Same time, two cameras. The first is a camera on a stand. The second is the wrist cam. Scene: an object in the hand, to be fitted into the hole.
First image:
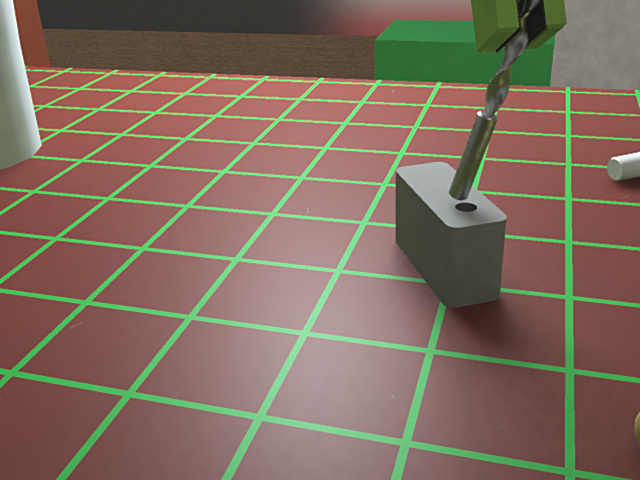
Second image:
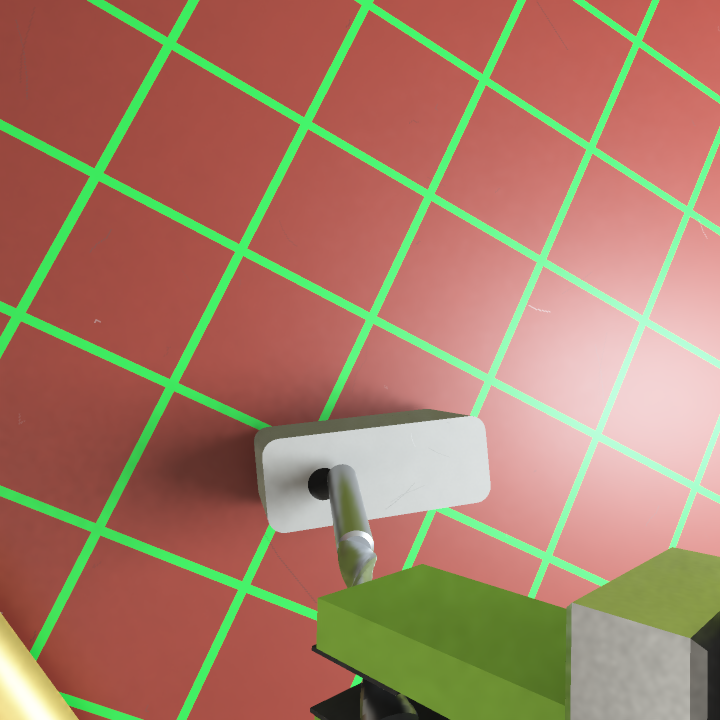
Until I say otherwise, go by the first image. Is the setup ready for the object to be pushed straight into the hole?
Not yet. Swing the object's tail end 16 deg left, pivoting on its leading end. Move the object 3.6 mm right and 3.1 mm closer to the camera. Then slide it straight in.
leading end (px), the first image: (457, 196)
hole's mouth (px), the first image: (466, 207)
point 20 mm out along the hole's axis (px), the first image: (468, 159)
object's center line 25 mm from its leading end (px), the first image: (478, 139)
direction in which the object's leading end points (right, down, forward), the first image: [-0.22, 0.82, 0.52]
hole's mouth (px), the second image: (323, 484)
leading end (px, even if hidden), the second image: (341, 476)
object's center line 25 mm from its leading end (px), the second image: (350, 523)
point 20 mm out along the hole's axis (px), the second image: (338, 499)
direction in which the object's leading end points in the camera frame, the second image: [-0.11, -0.23, 0.97]
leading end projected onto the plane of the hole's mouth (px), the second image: (339, 474)
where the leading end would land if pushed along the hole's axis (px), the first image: (457, 203)
